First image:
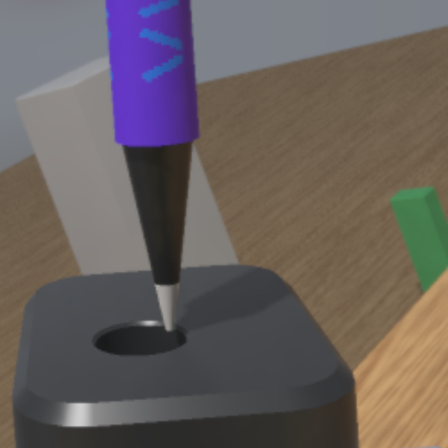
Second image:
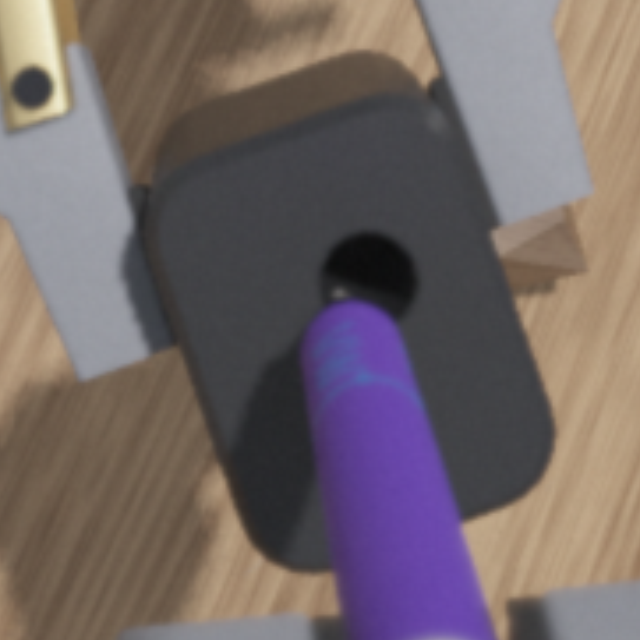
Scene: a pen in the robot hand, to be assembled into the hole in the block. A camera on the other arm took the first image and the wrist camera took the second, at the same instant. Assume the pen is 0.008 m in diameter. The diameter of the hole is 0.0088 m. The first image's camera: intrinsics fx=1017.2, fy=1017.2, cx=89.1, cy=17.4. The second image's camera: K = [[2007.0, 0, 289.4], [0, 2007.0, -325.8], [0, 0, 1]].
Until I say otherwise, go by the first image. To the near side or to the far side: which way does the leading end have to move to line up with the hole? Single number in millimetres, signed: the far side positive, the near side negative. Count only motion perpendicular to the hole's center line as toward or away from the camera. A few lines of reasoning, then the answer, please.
The first image: leading end at (170, 329), hole at (140, 337)
The second image: leading end at (338, 295), hole at (368, 283)
Let g be the gap along the axis, d the offset away from the first image's camera, and s the offset to the right in the first image
s ≈ 2.9 mm
In the first image it looks 0.6 mm out along the axis: 0.94 g + 0.34 d - 0.01 s = 0.6
In the second image it looks 0.2 mm out along the axis: 0.25 g + 0.97 d - 0.01 s = 0.2
Solving: g = 0.6 mm, d = 0.1 mm
So: -0.1
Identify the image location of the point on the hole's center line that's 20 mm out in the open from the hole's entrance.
(126, 130)
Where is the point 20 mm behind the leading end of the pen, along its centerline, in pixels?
(156, 121)
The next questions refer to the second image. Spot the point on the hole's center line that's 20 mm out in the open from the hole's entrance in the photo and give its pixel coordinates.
(386, 345)
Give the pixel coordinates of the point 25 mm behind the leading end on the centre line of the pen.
(357, 378)
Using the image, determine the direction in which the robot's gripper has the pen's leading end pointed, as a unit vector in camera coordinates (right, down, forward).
[-0.04, 0.06, 1.00]
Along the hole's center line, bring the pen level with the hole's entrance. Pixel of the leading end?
(338, 293)
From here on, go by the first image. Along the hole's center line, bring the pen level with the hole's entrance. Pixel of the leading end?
(170, 335)
